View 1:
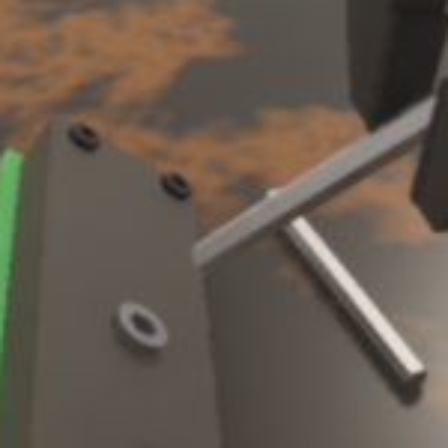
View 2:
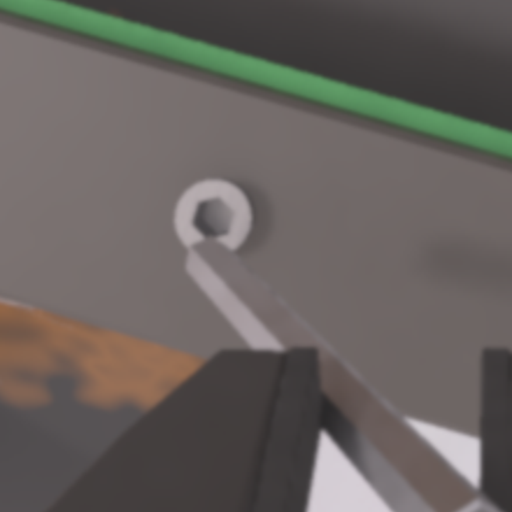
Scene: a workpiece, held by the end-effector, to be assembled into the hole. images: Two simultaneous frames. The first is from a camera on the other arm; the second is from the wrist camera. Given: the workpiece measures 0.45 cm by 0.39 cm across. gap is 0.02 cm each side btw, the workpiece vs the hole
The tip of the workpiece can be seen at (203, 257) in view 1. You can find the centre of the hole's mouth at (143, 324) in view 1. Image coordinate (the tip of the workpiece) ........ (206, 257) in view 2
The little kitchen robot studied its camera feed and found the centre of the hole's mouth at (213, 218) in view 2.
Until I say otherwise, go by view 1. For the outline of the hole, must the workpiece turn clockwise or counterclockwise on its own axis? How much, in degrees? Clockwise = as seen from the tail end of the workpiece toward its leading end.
8° clockwise

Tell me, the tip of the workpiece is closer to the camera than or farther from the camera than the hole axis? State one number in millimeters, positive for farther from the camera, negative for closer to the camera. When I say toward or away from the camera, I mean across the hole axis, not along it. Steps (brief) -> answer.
View 1: leading end at (203, 257), hole at (143, 324)
View 2: leading end at (206, 257), hole at (213, 218)
Let g be the gap along the axis, d the offset away from view 1's camera, and s the offset to the right in view 1
s ≈ 0.6 mm
In view 1 it looks 12.2 mm out along the axis: 0.86 g + 0.52 d = 12.2
In view 2 it looks 3.1 mm across the axis (down is positive): -0.93 d - 0.36 s = 3.1
Solving: g = 16.3 mm, d = -3.6 mm
=> -3.6

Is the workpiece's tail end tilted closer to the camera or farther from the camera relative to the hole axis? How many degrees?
25° closer
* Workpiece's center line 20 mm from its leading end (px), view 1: (289, 203)
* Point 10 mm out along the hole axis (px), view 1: (181, 277)
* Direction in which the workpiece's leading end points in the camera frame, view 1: [-0.54, 0.28, 0.79]
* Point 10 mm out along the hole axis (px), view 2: (191, 229)
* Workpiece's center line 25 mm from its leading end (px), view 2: (285, 341)
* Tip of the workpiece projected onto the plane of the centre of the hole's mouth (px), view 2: (240, 234)
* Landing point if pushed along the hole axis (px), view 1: (138, 337)
